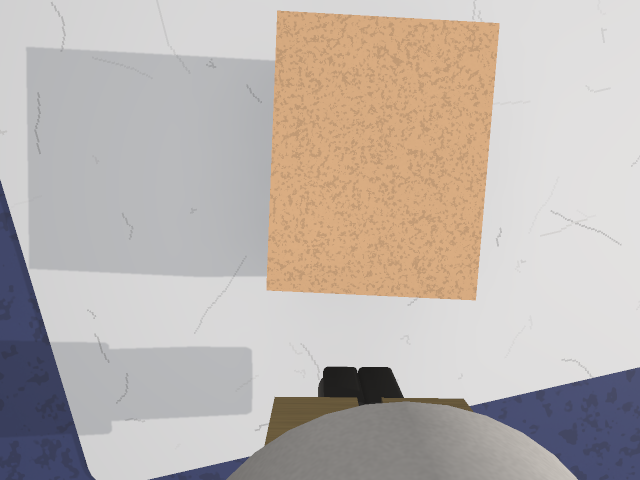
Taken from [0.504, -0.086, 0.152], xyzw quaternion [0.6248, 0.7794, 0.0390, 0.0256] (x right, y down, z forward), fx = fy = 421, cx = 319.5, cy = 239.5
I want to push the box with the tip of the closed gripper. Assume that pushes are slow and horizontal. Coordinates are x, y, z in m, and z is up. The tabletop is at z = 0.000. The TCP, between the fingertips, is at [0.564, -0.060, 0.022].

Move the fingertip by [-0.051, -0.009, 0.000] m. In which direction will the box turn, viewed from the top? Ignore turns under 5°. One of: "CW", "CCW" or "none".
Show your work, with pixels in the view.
The push goes from [356, 404] to [365, 244].
In the view, it goes mostly up.
The center of mass is at [370, 166].
The push's line passes through the center of mass.
Pushing up, through the center of mass, slides it with almost no turn.
Answer: none

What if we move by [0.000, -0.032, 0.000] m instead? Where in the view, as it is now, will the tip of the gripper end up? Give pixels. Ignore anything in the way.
[258, 383]

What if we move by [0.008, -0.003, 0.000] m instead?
[341, 424]
